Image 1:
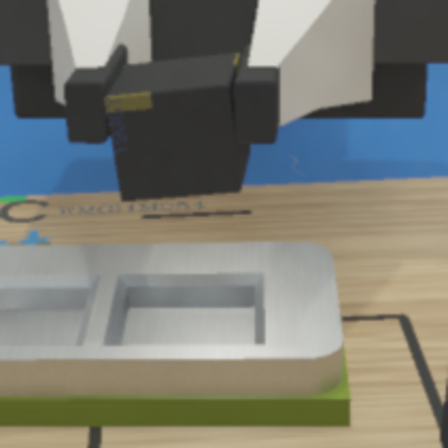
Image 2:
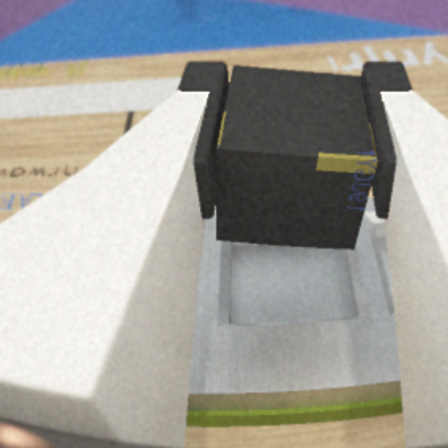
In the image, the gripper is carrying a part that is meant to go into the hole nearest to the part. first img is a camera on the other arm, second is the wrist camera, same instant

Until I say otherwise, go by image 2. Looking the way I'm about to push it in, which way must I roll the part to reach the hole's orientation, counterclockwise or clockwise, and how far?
Counterclockwise, 4°.
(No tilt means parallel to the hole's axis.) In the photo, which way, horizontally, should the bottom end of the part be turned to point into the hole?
Right
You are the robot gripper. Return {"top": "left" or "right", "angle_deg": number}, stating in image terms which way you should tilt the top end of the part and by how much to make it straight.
{"top": "left", "angle_deg": 6}
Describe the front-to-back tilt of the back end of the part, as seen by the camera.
Leaning toward the camera
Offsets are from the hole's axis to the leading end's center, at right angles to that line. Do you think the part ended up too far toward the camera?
Yes
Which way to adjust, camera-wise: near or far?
Far.
